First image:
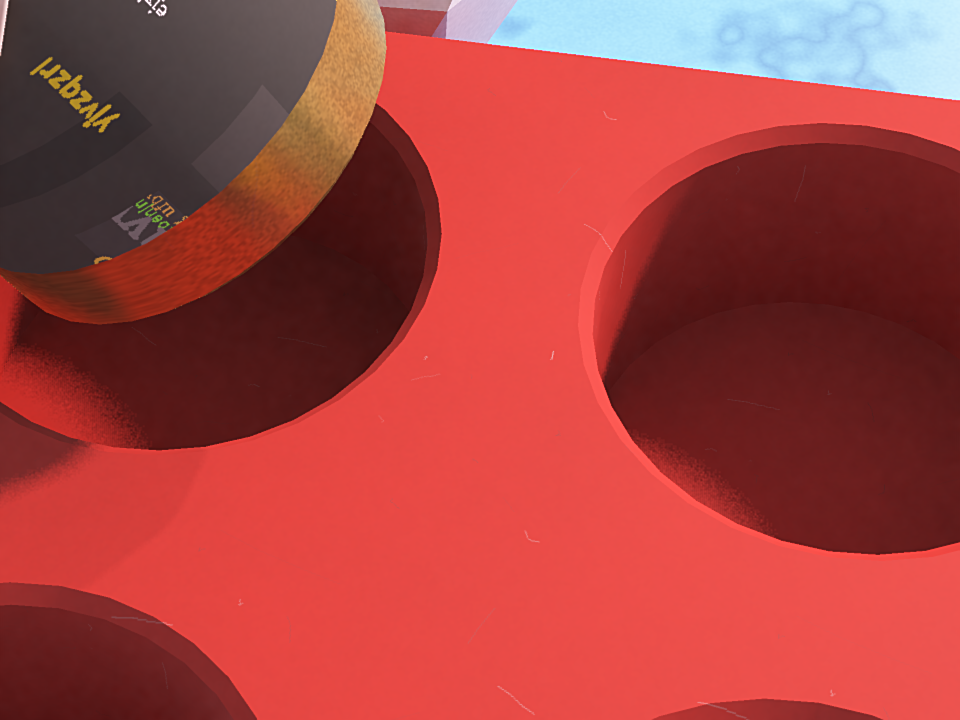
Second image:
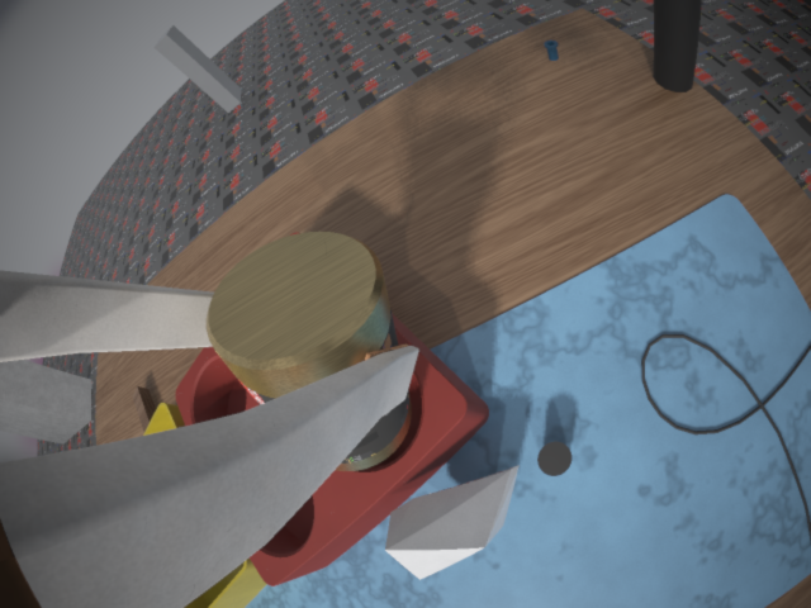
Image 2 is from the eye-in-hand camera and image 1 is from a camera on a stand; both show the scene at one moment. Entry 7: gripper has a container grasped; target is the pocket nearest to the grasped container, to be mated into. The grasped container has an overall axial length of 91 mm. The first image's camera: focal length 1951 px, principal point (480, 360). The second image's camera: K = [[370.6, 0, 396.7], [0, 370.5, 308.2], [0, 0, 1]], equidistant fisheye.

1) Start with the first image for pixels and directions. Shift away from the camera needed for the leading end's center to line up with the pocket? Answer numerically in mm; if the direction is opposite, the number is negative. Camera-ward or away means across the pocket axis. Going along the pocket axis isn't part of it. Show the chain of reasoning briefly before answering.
The first image: leading end at (194, 136), pocket at (180, 235)
The second image: leading end at (351, 415), pocket at (362, 407)
Let g be the gap along the axis, d the offset away from the first image's camera, and s the offset to the right in the first image
s ≈ 4.5 mm
In the first image it looks 12.5 mm out along the axis: 0.65 g + 0.76 d - 0.01 s = 12.5
In the second image it looks 4.8 mm out along the axis: 0.52 g - 0.84 d + 0.19 s = 4.8
Solving: g = 14.4 mm, d = 4.2 mm
=> -4.2
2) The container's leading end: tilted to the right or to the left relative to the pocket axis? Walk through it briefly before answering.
Leading end at (194, 136)
20 mm back along its center line: (103, 41)
If it were straight, that would be at (174, 28)
The difference has a component of 72.2 px to the left
At about 8.06 px/mm, that's 72.2 / 8.06 = 9.0 mm
Its back end leans asin(9.0 / 20) = 27° that way, so its leading end points to the right
=> right
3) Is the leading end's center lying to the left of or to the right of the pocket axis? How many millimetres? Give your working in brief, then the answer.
Leading end at (194, 136), pocket at (180, 235)
Gap along the axis ≈ 14.4 mm
Pushed straight in, it lands at (208, 206)
Its miss has a component of 32.7 px to the right
Scale that way ≈ 7.28 px/mm
Offset = 32.7 / 7.28 = 4.5 mm
=> right, 4.5 mm
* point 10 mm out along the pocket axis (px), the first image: (170, 187)
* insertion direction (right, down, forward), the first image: [0.01, 0.58, 0.81]
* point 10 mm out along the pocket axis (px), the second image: (352, 405)
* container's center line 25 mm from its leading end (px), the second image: (338, 391)
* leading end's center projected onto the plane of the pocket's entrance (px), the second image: (365, 417)
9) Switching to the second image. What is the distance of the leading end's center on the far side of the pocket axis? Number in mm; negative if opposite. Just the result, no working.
-2.9
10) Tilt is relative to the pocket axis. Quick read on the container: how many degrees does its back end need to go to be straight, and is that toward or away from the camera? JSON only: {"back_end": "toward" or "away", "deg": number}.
{"back_end": "away", "deg": 14}
